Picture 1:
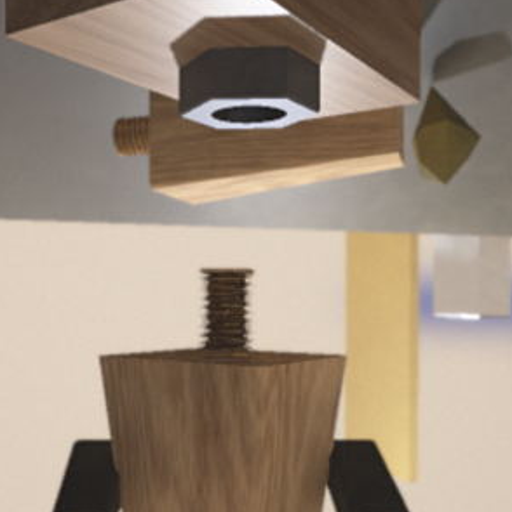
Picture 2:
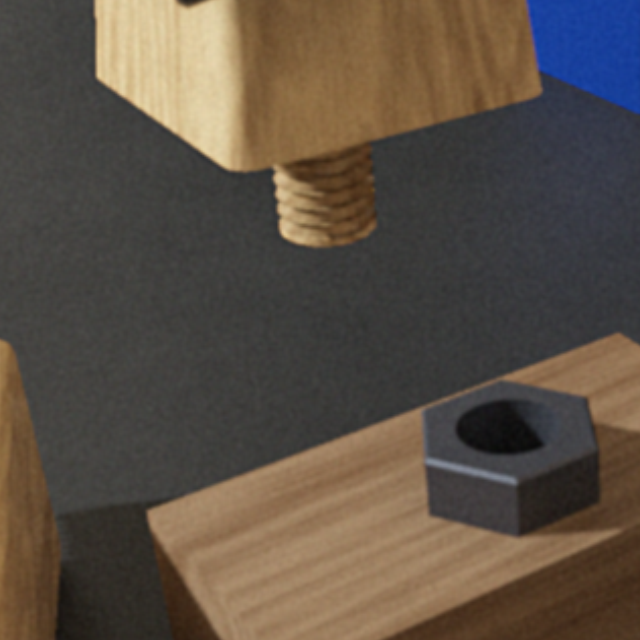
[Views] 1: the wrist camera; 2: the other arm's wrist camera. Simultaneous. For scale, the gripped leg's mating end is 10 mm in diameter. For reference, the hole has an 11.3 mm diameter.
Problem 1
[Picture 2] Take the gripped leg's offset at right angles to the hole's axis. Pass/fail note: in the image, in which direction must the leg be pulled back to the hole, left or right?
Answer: Right
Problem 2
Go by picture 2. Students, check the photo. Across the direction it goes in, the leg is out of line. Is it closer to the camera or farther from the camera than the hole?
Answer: Farther
